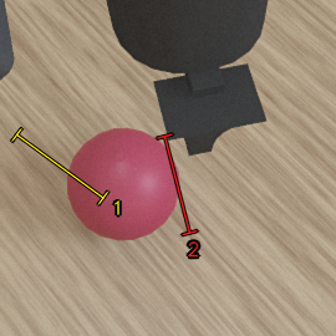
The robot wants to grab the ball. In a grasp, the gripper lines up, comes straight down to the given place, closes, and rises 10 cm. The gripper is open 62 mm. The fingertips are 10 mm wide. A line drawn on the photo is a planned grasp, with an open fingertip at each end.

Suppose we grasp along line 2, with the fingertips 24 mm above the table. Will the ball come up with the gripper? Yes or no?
No
